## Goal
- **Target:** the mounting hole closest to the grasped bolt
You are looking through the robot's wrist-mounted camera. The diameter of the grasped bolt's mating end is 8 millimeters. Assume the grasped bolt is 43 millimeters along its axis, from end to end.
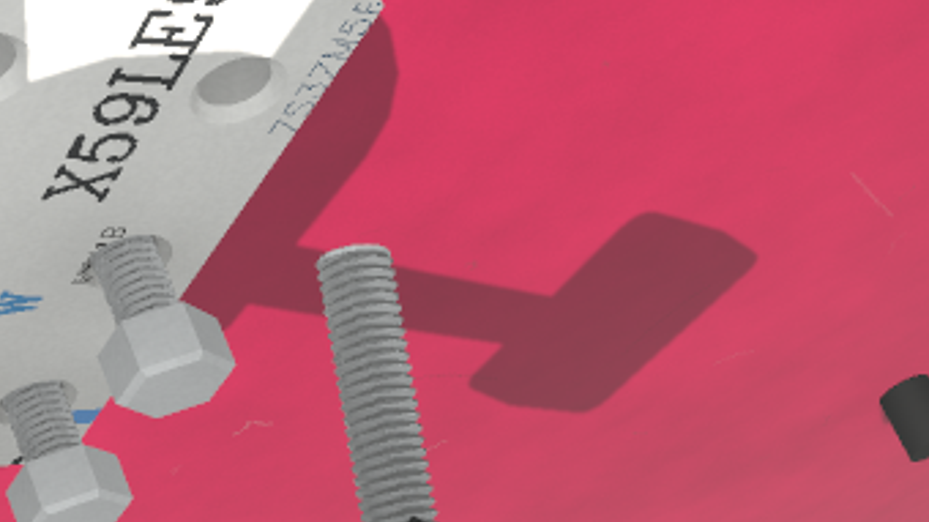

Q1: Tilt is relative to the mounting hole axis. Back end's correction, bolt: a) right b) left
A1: a
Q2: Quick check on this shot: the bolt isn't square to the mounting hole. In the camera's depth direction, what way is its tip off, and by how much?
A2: Toward the camera, 8.9°
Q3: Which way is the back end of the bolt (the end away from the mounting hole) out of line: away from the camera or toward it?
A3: Away from the camera
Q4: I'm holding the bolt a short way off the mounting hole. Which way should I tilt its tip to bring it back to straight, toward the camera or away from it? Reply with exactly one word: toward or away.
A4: away
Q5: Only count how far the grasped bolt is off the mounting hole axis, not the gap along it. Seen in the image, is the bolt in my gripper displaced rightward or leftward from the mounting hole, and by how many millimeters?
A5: Rightward, 3.8 mm
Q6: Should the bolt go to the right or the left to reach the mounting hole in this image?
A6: The left
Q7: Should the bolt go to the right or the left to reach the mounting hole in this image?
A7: The left
